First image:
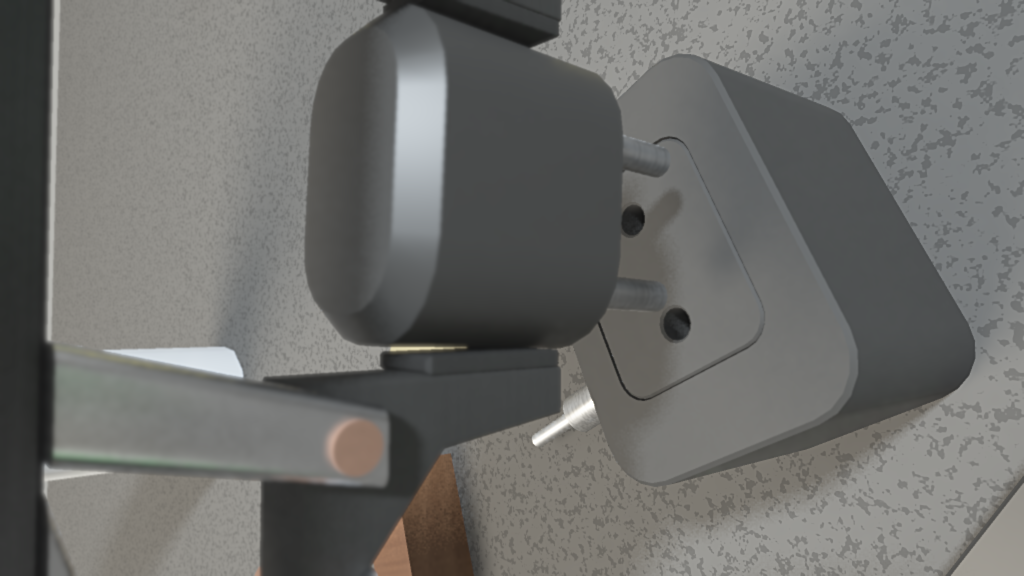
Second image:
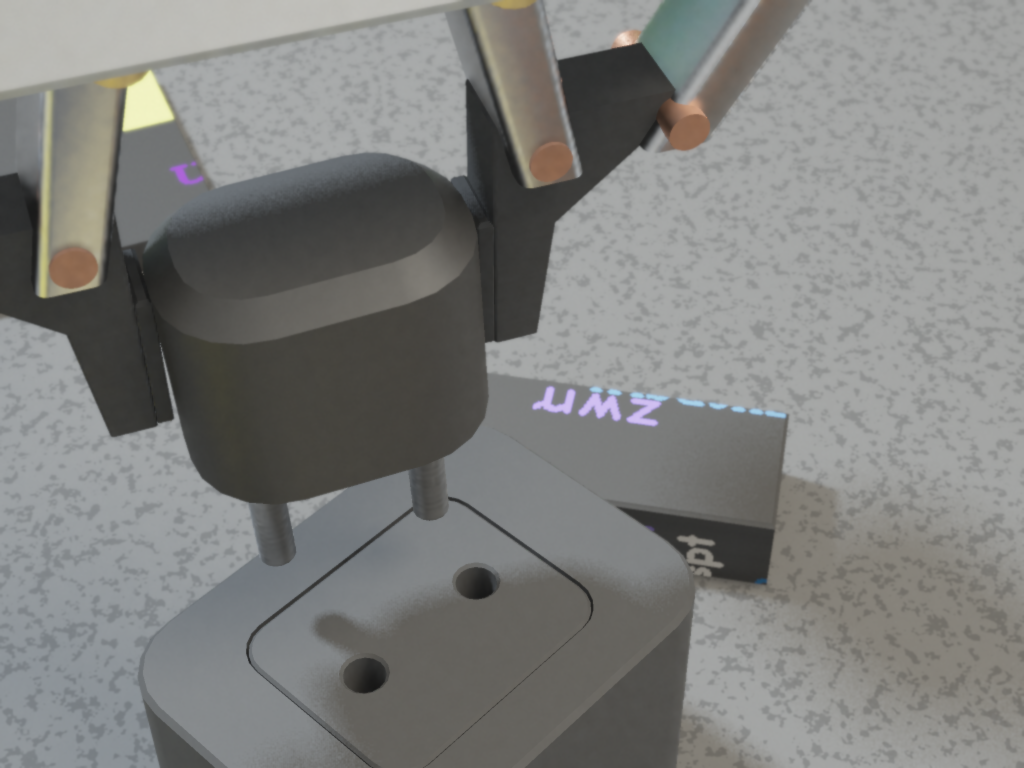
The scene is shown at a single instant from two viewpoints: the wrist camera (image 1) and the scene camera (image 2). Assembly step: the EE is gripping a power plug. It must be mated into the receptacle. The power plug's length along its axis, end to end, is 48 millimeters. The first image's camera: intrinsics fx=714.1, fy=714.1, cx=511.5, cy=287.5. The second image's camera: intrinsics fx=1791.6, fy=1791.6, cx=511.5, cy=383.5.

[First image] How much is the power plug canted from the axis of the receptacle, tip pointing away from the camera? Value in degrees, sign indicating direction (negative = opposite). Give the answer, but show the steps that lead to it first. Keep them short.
If it were straight, the power plug would be seen about 38° from end-on
It's seen about 39° from end-on
Its back end leans 39 - 38 = 1° farther from the camera, so its tip points closer to the camera
Answer: -1
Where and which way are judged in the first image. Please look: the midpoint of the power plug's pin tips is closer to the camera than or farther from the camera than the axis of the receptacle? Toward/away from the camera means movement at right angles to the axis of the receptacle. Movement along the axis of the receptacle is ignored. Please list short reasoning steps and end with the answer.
The first image: tip at (658, 229), receptacle at (652, 270)
The second image: tip at (355, 531), receptacle at (421, 626)
Let g be the gap along the axis, d the offset away from the first image's camera, and s the offset downward in the first image
s ≈ -6.2 mm
In the first image it looks -0.5 mm out along the axis: 0.62 g + 0.78 d + 0.03 s = -0.5
In the second image it looks 11.7 mm out along the axis: 0.61 g - 0.78 d + 0.11 s = 11.7
Solving: g = 9.8 mm, d = -8.2 mm
Answer: closer
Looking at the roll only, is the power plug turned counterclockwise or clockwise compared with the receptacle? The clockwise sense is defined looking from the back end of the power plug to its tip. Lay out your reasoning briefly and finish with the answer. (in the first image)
Across its tip, its midline runs from (656, 311) to (660, 148)
Matched to the receptacle, that would run from (688, 302) to (631, 163)
So it's rolled about 27° clockwise
Answer: clockwise
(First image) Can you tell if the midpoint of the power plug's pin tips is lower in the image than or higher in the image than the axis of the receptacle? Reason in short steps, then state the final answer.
Tip at (658, 229), receptacle at (652, 270)
Gap along the axis ≈ 9.8 mm
Pushed straight in, it lands at (699, 234)
Its miss has a component of 39.9 px up in the image
Scale that way ≈ 6.49 px/mm
Offset = 39.9 / 6.49 = 6.1 mm
Answer: higher
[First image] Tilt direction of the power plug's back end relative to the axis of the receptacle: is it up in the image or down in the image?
up
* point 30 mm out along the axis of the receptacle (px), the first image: (508, 262)
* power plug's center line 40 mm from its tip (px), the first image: (418, 186)
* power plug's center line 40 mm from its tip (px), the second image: (316, 284)
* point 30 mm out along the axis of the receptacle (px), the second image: (411, 455)
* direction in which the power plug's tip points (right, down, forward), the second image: [0.04, 0.70, 0.71]
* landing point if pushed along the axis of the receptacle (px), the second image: (360, 583)
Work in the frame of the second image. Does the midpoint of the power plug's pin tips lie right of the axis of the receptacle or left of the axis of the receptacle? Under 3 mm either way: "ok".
left
